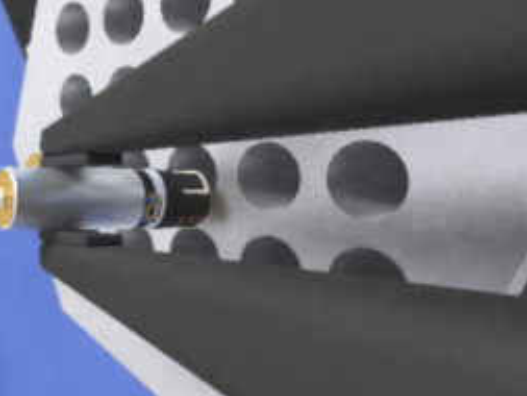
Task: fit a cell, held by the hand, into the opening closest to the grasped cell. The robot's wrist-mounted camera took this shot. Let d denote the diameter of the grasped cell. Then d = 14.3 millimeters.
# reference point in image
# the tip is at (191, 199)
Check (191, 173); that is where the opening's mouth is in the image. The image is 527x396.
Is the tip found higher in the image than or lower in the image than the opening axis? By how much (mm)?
6 mm lower

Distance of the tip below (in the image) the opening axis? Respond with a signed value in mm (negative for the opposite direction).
6

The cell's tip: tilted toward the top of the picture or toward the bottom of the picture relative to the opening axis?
down

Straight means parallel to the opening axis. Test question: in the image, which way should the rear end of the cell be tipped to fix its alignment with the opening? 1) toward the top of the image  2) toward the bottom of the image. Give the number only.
2

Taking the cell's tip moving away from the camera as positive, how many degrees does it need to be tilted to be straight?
10°

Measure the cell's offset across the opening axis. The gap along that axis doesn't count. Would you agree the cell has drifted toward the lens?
Yes

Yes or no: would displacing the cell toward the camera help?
No

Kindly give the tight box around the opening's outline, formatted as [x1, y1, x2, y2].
[166, 142, 217, 204]

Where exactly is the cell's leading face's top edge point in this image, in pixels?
(190, 170)

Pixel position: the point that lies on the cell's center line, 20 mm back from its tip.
(119, 199)

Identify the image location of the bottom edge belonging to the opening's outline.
(196, 204)

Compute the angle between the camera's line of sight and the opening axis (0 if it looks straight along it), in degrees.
42

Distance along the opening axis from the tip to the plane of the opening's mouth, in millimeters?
3 mm

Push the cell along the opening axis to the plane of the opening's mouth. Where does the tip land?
(200, 197)

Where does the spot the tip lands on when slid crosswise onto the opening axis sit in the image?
(181, 175)
